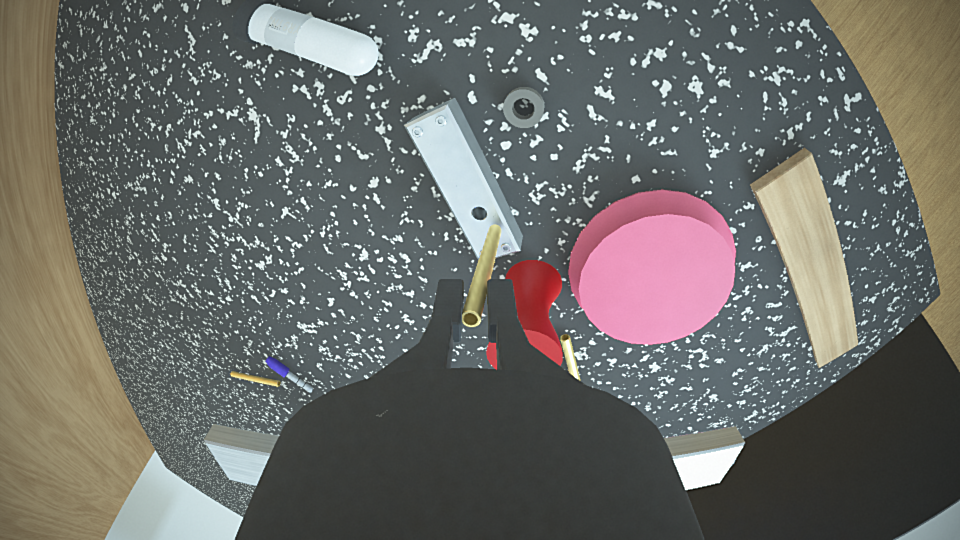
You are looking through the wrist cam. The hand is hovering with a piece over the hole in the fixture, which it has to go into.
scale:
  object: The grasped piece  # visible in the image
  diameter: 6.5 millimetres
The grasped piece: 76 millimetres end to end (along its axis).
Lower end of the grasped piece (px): (495, 230)
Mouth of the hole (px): (479, 213)
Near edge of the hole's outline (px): (481, 207)
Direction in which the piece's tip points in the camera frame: [0.14, -0.47, 0.87]
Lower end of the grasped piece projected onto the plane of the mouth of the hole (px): (496, 226)
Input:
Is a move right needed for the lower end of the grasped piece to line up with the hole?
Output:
No
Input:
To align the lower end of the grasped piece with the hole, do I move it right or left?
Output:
Left
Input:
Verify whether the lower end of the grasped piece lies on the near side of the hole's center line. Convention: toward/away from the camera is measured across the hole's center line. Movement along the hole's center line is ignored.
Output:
No
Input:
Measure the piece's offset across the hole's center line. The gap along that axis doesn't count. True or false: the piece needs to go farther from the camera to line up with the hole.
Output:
False
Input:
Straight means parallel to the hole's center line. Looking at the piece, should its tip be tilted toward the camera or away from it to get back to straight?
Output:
toward
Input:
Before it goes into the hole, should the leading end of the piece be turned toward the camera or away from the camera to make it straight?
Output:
toward
